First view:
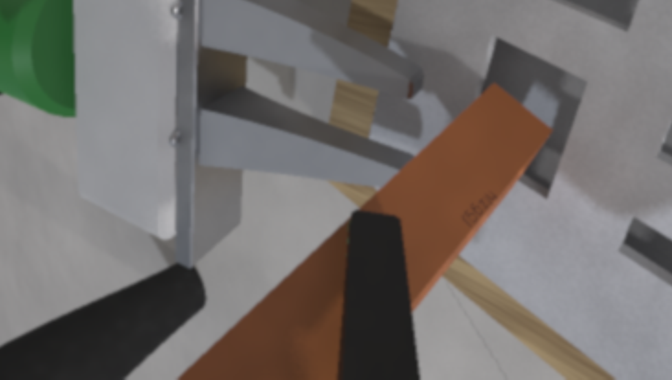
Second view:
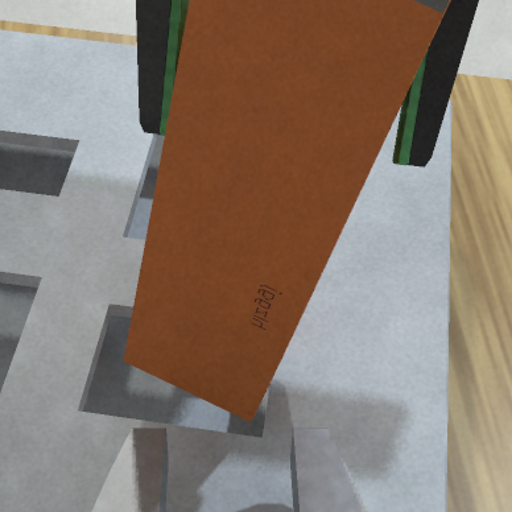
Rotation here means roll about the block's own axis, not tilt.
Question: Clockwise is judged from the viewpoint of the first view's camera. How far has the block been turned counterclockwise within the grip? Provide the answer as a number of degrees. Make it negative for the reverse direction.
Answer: -14
